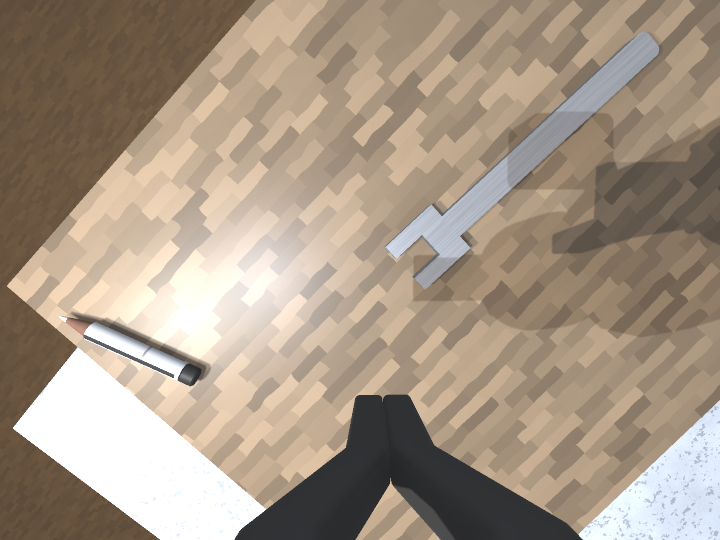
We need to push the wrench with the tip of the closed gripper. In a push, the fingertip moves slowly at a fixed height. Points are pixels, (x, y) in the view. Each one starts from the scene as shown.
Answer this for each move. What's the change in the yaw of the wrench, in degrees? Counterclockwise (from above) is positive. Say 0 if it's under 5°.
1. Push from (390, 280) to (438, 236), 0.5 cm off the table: 0
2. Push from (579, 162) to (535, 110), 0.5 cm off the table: 20
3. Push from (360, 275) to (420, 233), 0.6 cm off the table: 0
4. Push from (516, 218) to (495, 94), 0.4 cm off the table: -25
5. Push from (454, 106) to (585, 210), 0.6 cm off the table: -35
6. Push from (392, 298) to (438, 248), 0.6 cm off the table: 0
